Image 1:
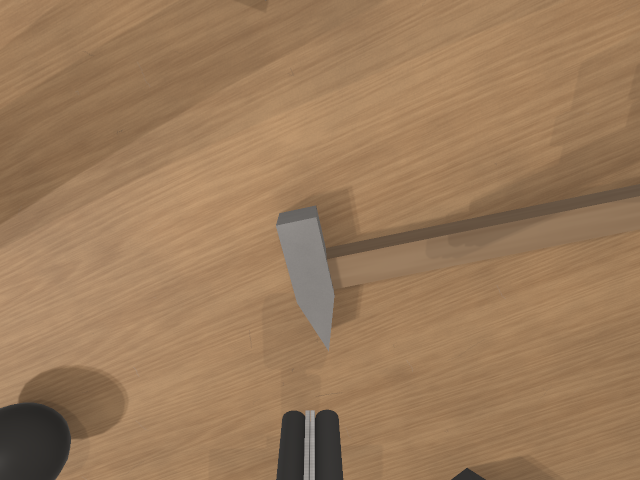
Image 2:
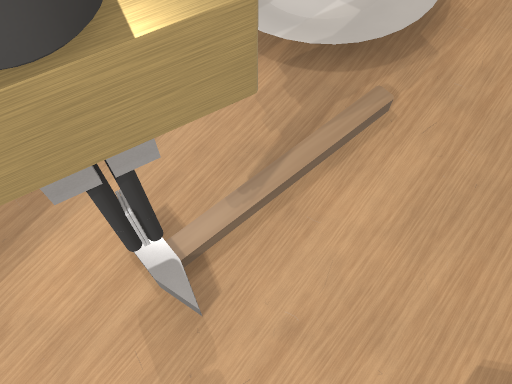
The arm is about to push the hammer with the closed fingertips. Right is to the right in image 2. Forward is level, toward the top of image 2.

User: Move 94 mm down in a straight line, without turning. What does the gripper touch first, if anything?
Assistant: The hammer
